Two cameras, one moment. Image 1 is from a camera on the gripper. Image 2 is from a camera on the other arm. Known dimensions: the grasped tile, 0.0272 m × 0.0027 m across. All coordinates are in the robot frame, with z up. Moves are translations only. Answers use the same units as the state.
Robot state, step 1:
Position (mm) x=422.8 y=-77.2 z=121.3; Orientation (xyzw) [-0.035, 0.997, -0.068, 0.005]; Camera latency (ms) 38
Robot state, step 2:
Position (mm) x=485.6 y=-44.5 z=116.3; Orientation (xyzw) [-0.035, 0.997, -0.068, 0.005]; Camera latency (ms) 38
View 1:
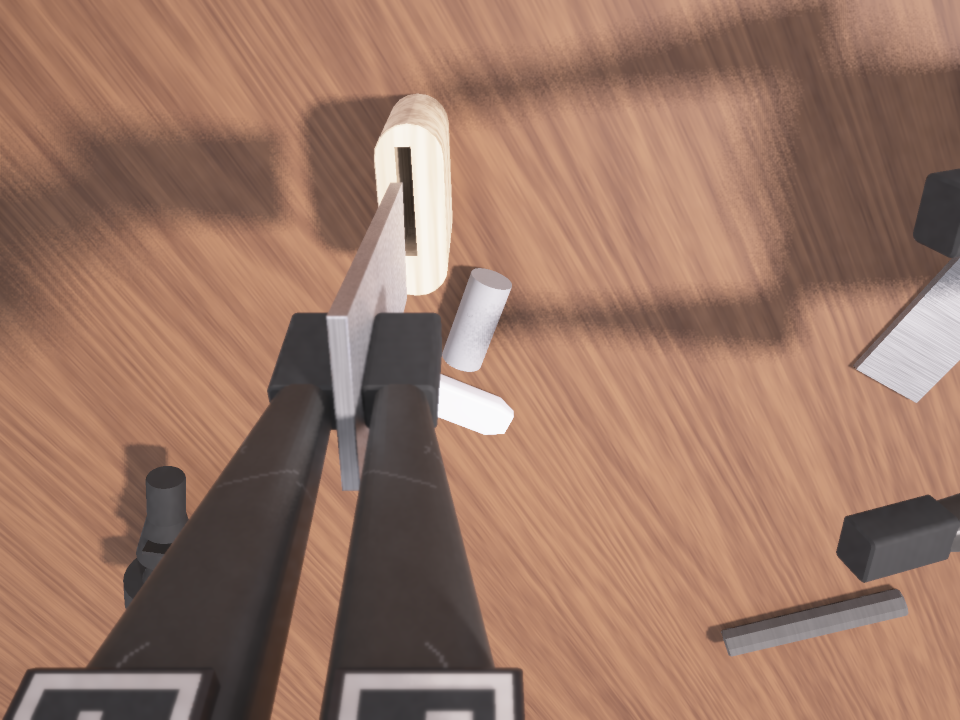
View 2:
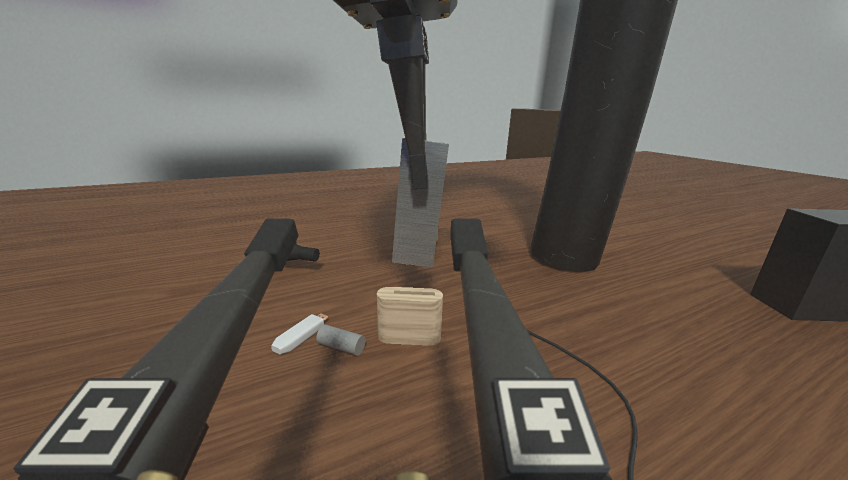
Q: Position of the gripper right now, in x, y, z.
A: x=485.6 y=-44.5 z=116.3
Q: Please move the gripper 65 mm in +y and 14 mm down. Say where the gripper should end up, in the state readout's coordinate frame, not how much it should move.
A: x=485.6 y=20.5 z=102.3
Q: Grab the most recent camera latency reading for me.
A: 38 ms
